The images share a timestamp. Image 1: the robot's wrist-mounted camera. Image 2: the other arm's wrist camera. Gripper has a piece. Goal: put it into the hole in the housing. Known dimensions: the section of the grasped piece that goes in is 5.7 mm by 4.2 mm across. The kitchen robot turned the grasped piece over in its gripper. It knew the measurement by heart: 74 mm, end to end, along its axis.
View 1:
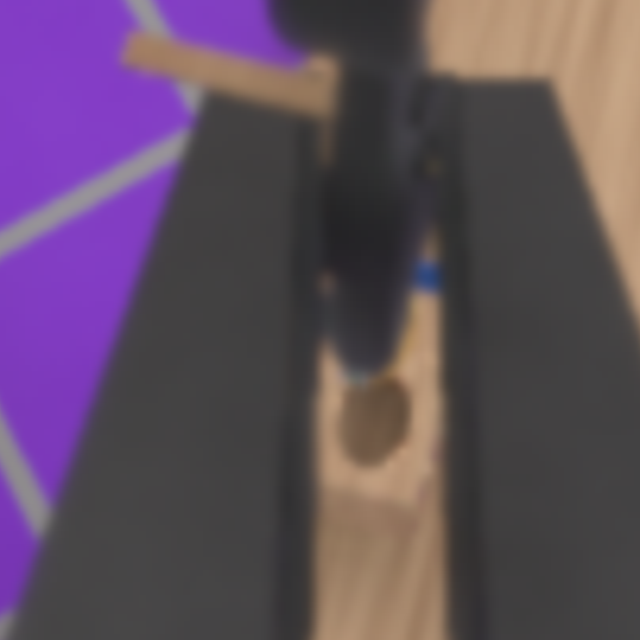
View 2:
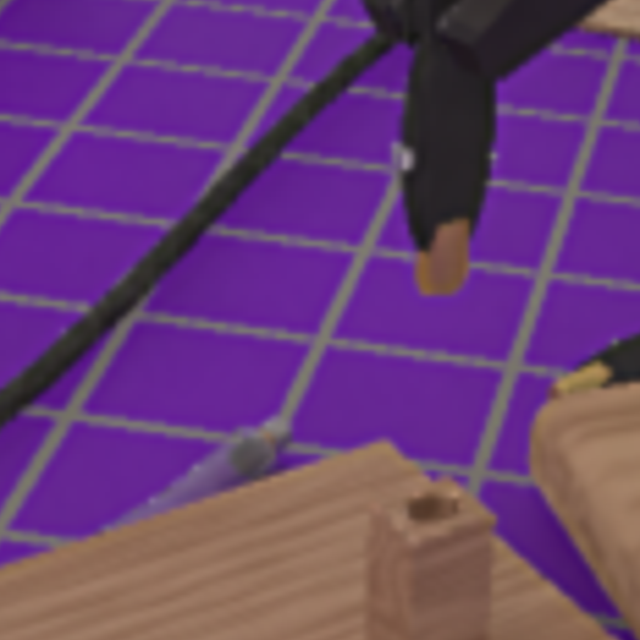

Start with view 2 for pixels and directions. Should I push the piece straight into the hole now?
Yes. It's lined up and straight, so slide it straight in.
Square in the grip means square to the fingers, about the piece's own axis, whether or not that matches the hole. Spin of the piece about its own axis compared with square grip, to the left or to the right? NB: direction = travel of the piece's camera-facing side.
left
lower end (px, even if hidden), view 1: [379, 334]
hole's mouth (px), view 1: [374, 417]
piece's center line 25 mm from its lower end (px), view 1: [379, 221]
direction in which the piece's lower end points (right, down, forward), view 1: [0.00, 0.38, 0.93]
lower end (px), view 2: [440, 287]
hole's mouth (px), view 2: [432, 506]
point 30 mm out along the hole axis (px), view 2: [443, 260]
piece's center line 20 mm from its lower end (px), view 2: [449, 106]
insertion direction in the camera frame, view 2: [-0.08, 0.83, 0.55]
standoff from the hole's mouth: 27 mm
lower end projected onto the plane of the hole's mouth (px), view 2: [431, 506]
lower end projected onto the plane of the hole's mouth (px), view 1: [376, 417]
